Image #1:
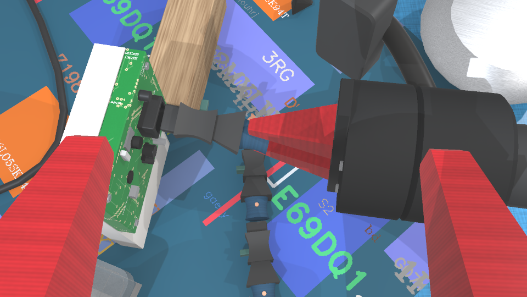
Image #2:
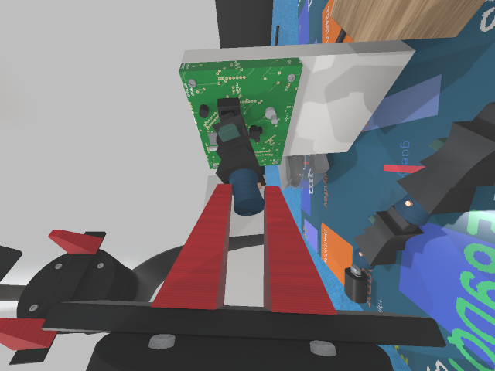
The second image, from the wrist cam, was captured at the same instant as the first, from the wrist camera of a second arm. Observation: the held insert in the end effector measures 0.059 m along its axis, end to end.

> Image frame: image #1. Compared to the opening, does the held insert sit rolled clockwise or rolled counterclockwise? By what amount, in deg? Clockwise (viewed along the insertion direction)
15° counterclockwise

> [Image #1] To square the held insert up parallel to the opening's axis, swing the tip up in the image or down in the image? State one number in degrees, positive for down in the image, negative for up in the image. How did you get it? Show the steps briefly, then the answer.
Tip at [163, 117]
30 mm back along its center line: [217, 128]
If it were straight, that would be at [217, 125]
The difference has a component of 2.7 px down in the image
At about 1.83 px/mm, that's 2.7 / 1.83 = 1.5 mm
Its tail end leans asin(1.5 / 30) = 3° that way, so its tip points up in the image
Answer: 3

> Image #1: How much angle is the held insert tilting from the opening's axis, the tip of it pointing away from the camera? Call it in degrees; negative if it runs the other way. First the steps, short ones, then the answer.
If it were straight, the held insert would be seen about 75° from end-on
It's seen about 82° from end-on
Its tail end leans 82 - 75 = 7° away from the camera, so its tip points toward the camera
Answer: -7

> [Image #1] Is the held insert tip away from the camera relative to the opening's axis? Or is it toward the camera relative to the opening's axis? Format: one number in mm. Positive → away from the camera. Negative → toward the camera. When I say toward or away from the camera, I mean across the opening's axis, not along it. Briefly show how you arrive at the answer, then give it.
Image #1: tip at [163, 117], opening at [160, 117]
Image #2: tip at [230, 123], opening at [230, 121]
Let g be the gap along the axis, d the offset away from image #1's camera, and s the offset downward in image #1
s ≈ -0.3 mm
In image #1 it looks 1.7 mm out along the axis: 0.96 g + 0.26 d = 1.7
In image #2 it looks -0.1 mm across the axis (right is positive): 0.89 d + 0.46 s = -0.1
Solving: g = 1.8 mm, d = 0.0 mm
Answer: 0.0

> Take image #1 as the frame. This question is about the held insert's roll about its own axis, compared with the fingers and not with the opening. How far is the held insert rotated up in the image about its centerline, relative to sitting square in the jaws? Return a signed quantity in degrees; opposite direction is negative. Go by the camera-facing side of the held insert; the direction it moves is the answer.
-17

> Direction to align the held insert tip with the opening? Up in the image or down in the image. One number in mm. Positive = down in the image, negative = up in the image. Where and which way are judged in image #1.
0.3

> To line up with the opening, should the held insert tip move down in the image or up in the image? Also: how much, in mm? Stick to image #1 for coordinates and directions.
0.3 mm down
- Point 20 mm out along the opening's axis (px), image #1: [196, 123]
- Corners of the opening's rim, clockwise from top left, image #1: [162, 101], [165, 108], [158, 133], [155, 127]
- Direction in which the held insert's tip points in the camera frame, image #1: [-0.98, -0.20, -0.09]
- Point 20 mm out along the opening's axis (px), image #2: [230, 144]
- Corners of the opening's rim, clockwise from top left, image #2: [221, 111], [236, 110], [237, 131], [225, 132]
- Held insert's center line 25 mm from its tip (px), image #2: [237, 152]
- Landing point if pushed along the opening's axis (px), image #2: [230, 121]
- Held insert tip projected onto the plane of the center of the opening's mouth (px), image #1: [160, 117]

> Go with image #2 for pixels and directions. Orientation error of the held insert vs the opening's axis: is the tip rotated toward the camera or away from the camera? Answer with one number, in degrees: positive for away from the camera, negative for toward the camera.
1
